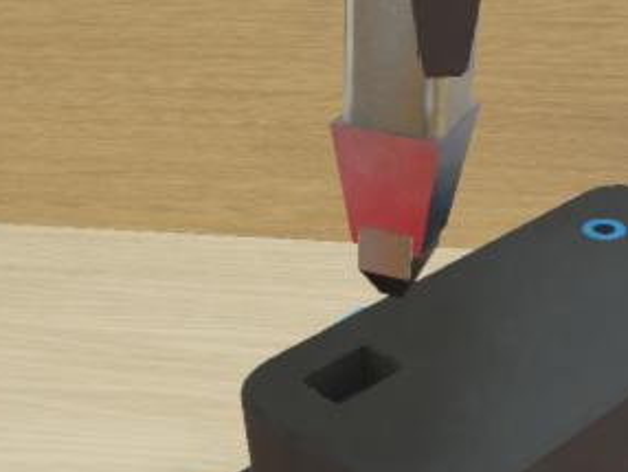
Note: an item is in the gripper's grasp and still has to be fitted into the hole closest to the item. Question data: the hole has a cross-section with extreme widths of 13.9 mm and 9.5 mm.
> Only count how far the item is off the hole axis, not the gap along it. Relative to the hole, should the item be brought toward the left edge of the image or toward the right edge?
It should be brought toward the left edge.
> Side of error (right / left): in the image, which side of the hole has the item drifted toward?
Right
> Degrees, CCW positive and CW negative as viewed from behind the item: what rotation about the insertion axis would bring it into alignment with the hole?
-24.8°
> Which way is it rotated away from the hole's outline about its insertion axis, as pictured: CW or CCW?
CCW
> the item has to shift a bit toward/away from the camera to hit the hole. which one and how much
away, 4.9 mm
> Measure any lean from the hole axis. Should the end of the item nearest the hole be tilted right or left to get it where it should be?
right
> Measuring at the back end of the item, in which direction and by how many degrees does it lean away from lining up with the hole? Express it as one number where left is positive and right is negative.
-4.7°
